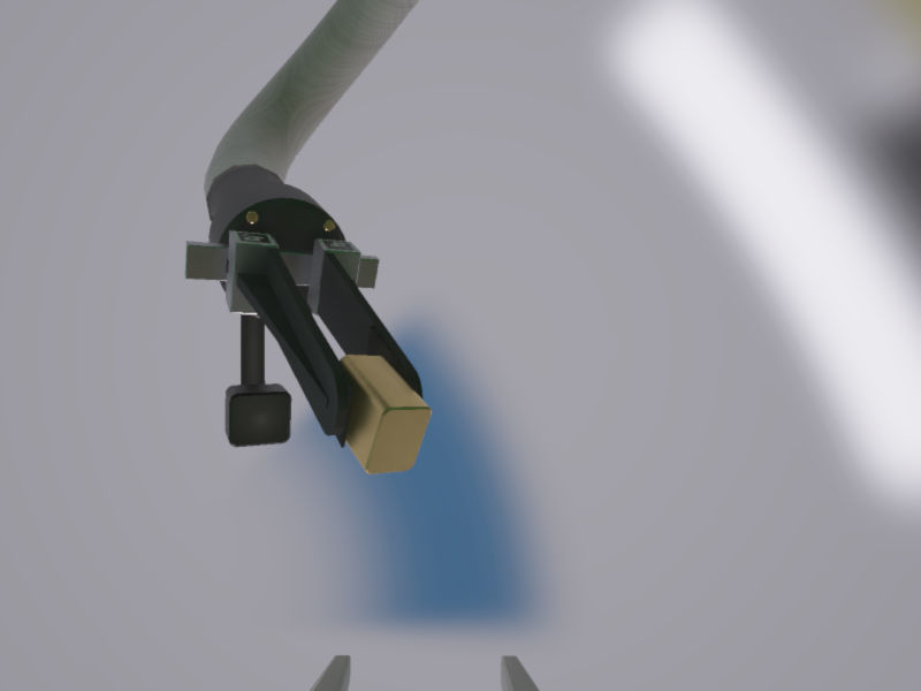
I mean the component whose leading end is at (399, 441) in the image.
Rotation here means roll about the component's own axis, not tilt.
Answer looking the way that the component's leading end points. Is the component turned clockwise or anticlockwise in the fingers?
anticlockwise
